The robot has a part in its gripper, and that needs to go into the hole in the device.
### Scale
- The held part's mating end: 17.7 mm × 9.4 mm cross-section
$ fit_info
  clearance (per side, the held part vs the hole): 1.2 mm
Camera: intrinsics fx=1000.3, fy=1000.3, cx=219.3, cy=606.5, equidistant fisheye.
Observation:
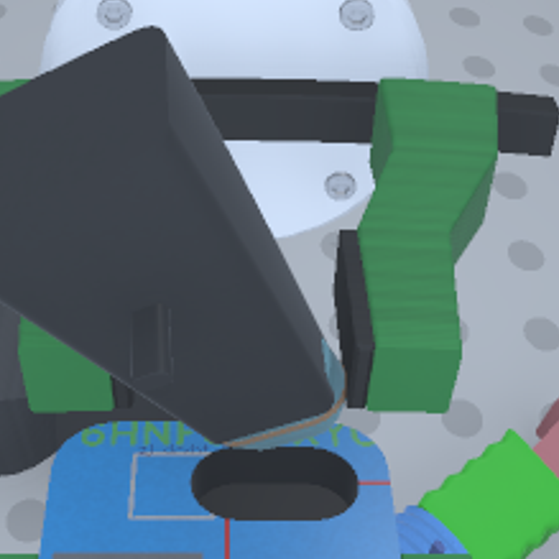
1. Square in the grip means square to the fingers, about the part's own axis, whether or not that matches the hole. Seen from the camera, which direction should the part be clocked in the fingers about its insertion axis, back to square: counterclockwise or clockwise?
clockwise
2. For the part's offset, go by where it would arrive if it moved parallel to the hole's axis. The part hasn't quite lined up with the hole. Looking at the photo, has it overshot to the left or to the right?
It has overshot to the right.
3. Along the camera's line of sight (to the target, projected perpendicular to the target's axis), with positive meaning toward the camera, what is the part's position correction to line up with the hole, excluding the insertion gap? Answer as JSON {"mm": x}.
{"mm": 5.2}
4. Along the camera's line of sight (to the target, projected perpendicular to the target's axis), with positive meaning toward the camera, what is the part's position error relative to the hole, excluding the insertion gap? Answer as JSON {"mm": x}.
{"mm": -5.2}
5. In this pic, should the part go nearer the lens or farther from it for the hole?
Nearer
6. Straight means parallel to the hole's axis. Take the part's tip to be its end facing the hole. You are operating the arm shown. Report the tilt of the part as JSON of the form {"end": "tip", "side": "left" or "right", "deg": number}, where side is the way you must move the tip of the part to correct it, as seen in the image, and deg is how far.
{"end": "tip", "side": "left", "deg": 25}
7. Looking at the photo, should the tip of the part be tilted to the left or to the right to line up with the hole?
To the left.
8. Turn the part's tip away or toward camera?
toward
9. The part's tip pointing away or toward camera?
away
